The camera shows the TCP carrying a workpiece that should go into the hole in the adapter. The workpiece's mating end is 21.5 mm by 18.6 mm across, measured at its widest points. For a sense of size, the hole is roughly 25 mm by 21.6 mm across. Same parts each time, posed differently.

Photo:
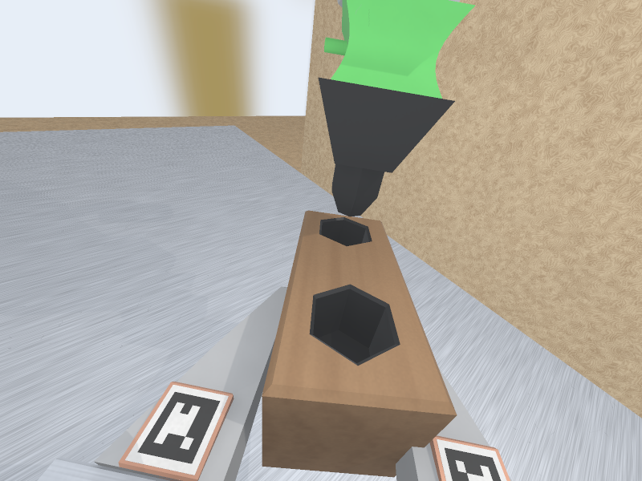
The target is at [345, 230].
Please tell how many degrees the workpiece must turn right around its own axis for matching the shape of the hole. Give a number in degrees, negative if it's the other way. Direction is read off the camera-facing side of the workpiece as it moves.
2

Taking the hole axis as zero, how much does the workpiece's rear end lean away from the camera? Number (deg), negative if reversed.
0

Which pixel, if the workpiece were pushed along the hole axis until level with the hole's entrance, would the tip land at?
[345, 229]

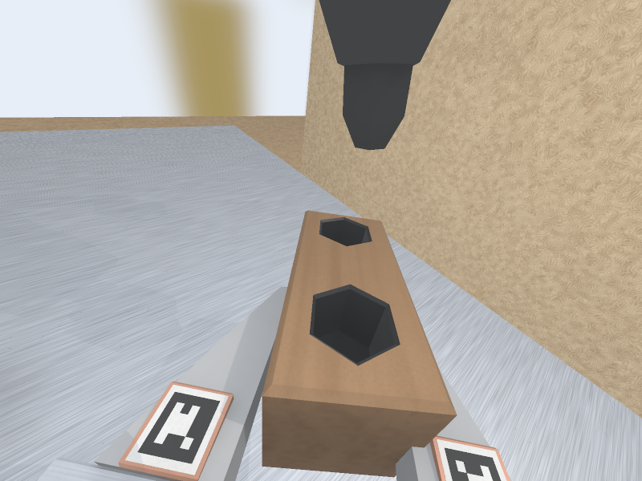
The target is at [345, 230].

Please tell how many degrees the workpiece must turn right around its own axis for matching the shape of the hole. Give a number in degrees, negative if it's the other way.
10

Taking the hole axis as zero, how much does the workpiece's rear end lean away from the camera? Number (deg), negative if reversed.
-4

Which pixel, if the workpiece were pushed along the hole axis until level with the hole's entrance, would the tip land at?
[348, 239]

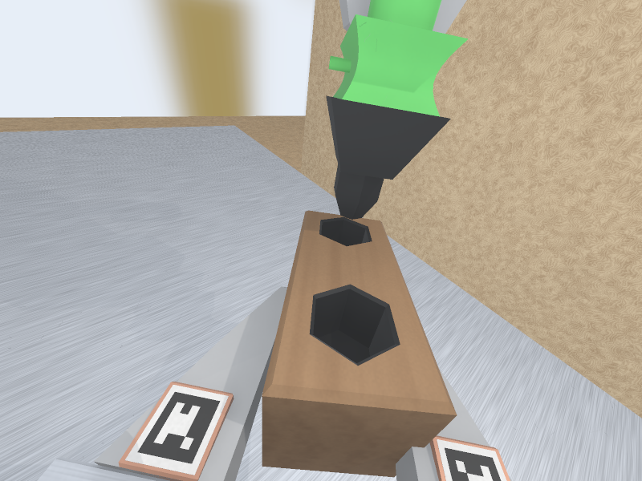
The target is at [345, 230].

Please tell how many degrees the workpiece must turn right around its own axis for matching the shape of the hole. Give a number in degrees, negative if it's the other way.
-3

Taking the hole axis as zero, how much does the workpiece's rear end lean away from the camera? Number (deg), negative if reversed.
0

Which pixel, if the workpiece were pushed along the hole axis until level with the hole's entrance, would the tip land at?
[348, 224]

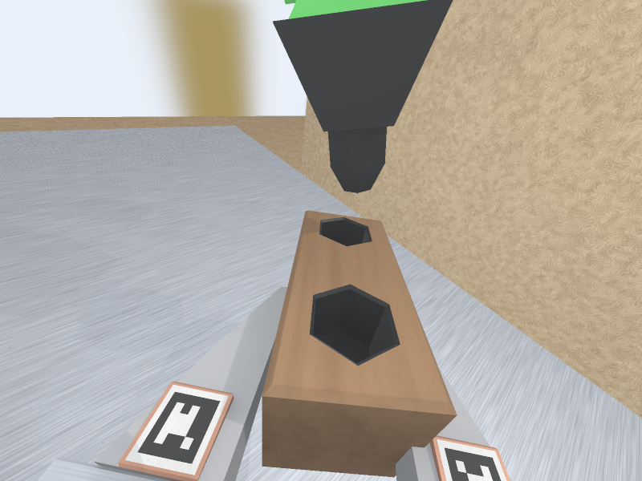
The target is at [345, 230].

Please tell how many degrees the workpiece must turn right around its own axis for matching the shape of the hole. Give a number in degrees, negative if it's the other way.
3

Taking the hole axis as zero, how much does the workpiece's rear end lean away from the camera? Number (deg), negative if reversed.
-3

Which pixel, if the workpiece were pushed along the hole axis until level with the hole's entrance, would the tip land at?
[345, 237]

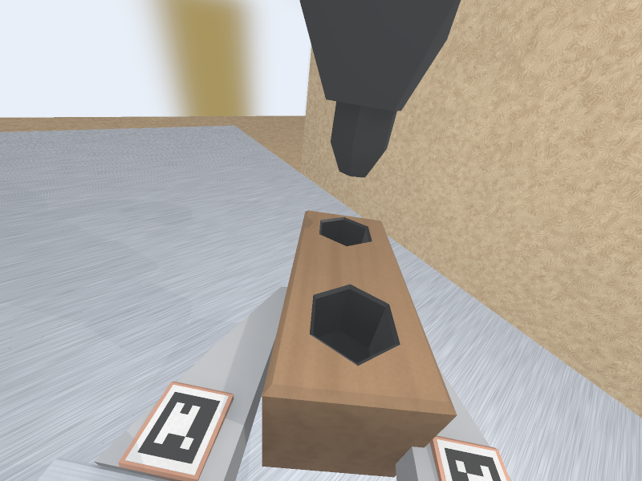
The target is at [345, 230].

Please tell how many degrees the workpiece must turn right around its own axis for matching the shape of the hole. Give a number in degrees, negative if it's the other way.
19

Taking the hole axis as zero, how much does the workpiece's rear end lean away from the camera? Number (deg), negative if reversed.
0

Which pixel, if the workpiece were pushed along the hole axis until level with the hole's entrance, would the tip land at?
[340, 234]

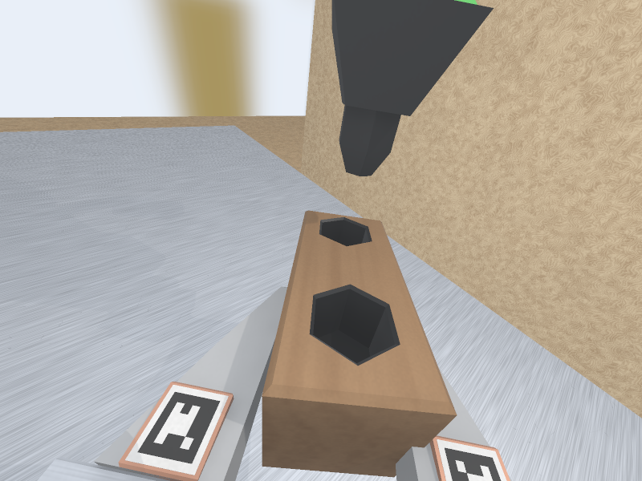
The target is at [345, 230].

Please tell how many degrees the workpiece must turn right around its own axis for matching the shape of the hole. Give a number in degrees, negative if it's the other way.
0

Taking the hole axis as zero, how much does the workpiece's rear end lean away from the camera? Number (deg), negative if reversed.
0

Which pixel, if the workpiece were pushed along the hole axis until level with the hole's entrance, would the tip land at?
[345, 230]

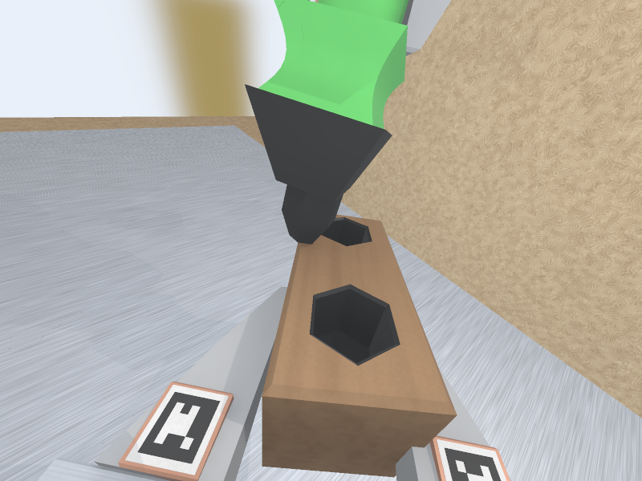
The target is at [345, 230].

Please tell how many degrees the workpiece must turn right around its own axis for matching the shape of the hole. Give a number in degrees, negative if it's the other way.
17

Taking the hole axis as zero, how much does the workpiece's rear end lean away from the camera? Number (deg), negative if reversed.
5

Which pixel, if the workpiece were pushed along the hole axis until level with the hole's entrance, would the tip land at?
[302, 240]
